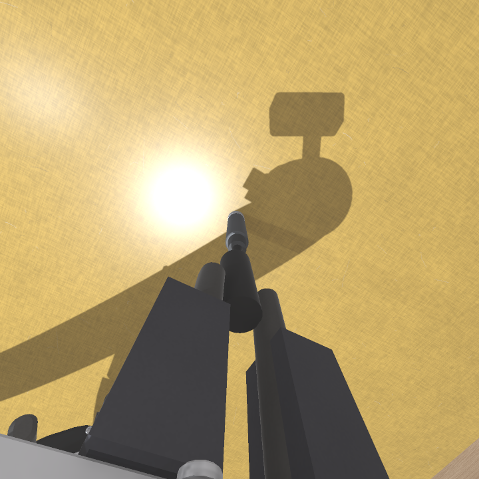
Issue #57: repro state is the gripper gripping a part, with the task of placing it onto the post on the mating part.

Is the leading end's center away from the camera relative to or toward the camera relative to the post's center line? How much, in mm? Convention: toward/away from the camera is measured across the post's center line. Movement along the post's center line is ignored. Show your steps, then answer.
Leading end at (235, 263), post at (237, 254)
Gap along the axis ≈ 14.5 mm
Pushed straight on, it lands at (235, 254)
Its miss has a component of 0.4 px toward the camera
Scale that way ≈ 1.57 px/mm
Offset = 0.4 / 1.57 = 0.3 mm
Answer: 0.3 mm toward

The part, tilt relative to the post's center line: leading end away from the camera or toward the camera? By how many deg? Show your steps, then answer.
If it were straight, the part would be seen about 22° from end-on
It's seen about 25° from end-on
Its tail end leans 25 - 22 = 3° away from the camera, so its leading end points toward the camera
Answer: 3 degrees toward

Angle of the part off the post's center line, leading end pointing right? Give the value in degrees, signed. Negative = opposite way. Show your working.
Leading end at (235, 263)
30 mm back along its center line: (238, 292)
If it were straight, that would be at (235, 289)
The difference has a component of 2.7 px right
At about 2.33 px/mm, that's 2.7 / 2.33 = 1.2 mm
Its tail end leans asin(1.2 / 30) = 2° that way, so its leading end points left
Answer: -2
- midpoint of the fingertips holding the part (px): (238, 286)
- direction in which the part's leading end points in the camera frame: [-0.07, -0.34, 0.94]
